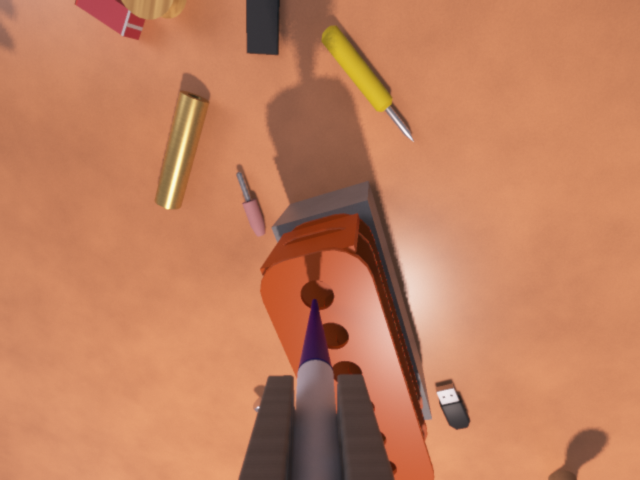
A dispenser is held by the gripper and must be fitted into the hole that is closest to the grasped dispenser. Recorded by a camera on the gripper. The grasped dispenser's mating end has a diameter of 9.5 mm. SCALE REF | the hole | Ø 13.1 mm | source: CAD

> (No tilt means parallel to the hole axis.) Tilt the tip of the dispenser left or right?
Right
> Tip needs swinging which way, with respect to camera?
Toward the camera.
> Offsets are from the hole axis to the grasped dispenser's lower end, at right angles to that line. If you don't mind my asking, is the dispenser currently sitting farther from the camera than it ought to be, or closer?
farther
